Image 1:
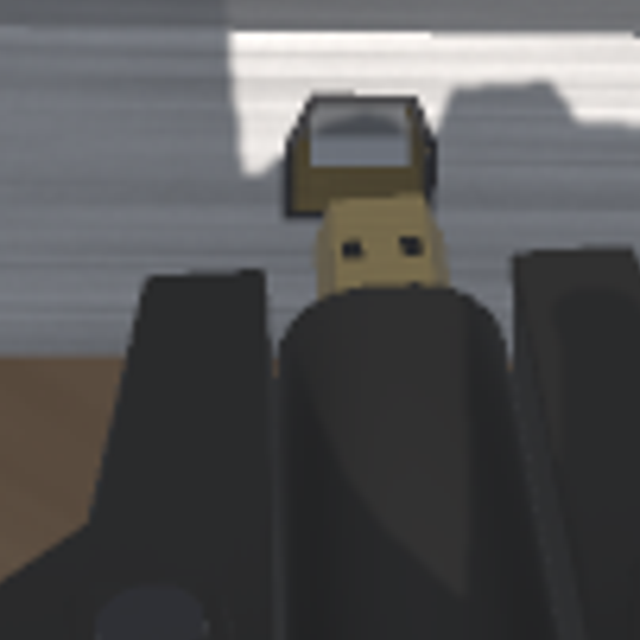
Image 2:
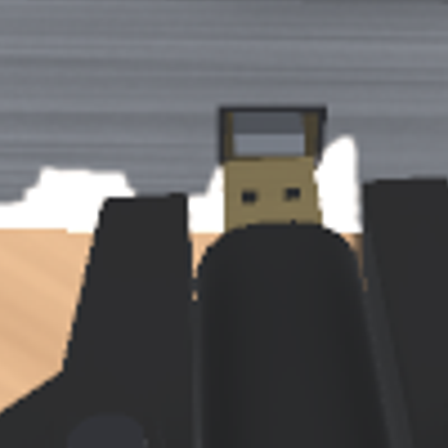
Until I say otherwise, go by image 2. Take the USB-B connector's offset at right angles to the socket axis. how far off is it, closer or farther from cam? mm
closer, 1 mm

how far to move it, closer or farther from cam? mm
farther, 1 mm

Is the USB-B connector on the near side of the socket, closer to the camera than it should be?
Yes

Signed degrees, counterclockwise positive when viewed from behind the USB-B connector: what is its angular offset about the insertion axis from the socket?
+5

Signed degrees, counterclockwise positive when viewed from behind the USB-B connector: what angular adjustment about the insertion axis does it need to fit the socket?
-5

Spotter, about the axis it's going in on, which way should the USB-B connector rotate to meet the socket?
Clockwise
